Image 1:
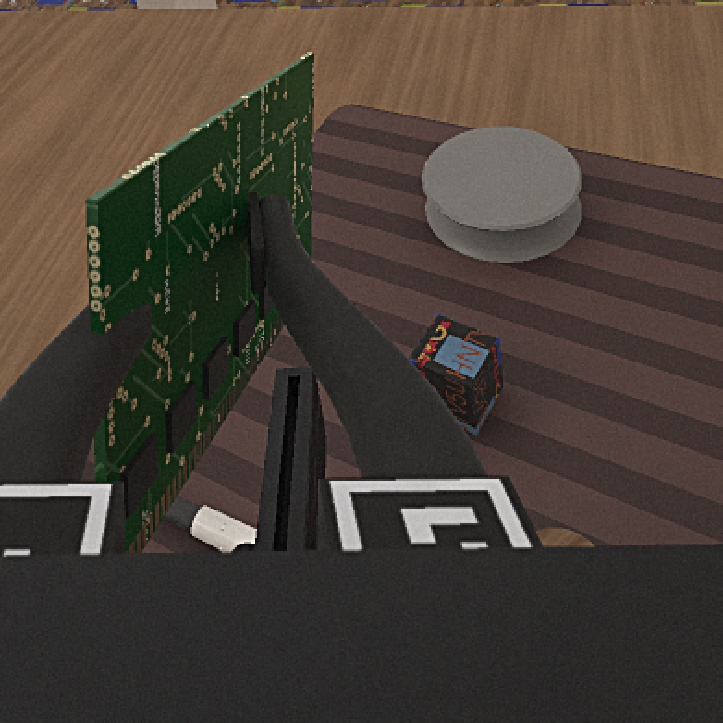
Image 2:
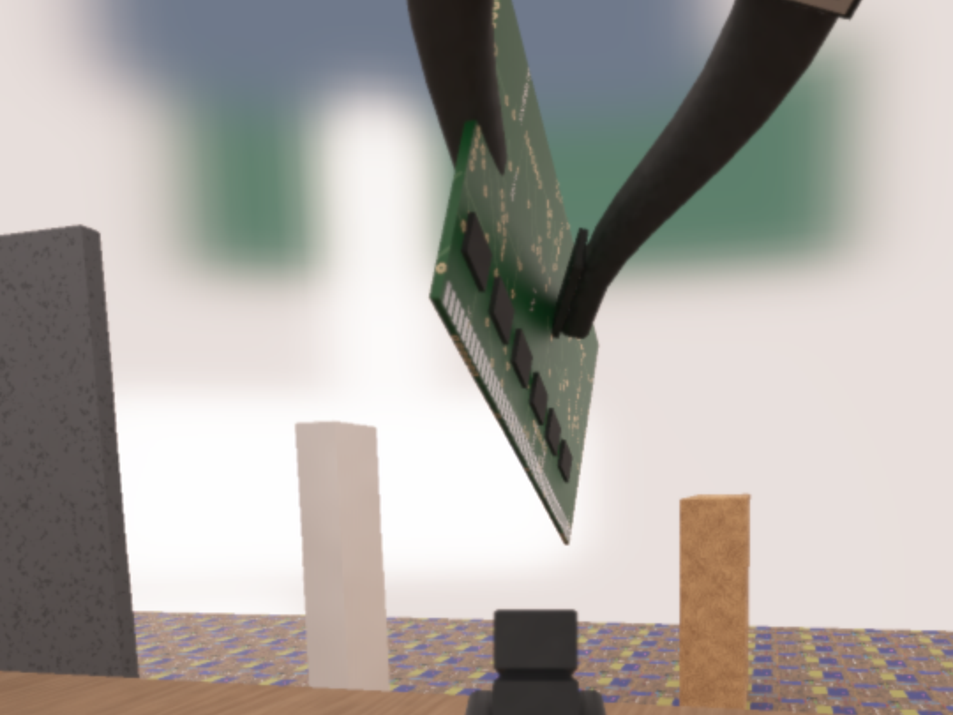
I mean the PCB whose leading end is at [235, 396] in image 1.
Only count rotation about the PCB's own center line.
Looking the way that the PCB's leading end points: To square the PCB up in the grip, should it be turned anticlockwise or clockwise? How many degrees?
21° anticlockwise
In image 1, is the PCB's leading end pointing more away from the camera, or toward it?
away
